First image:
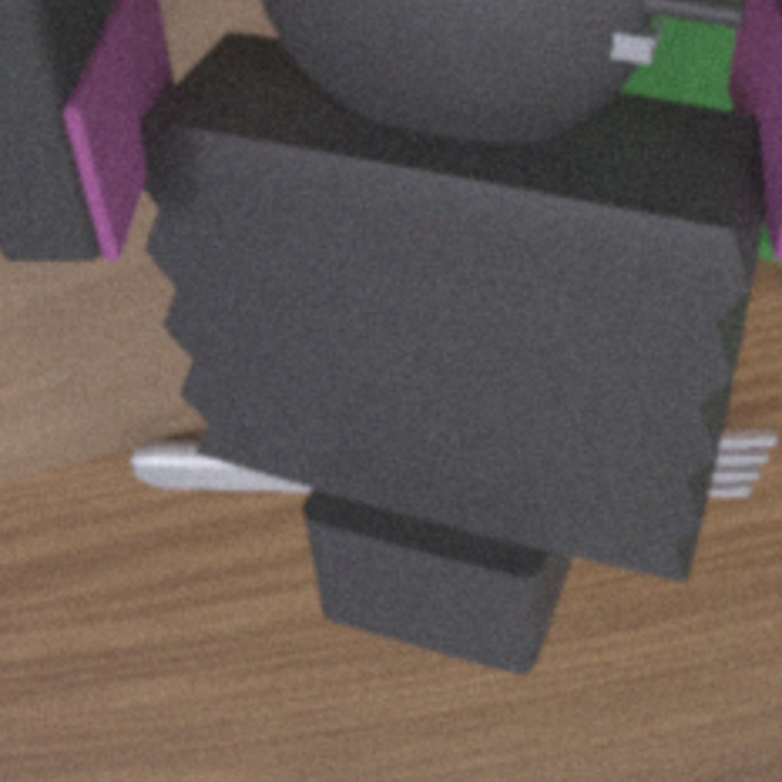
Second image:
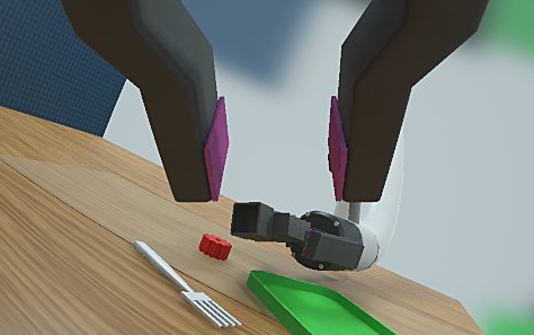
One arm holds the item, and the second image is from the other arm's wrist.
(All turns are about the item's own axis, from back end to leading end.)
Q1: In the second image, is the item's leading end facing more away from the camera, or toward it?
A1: Toward
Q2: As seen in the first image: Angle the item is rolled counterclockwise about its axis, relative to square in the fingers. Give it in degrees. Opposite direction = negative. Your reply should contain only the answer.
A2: -18.3
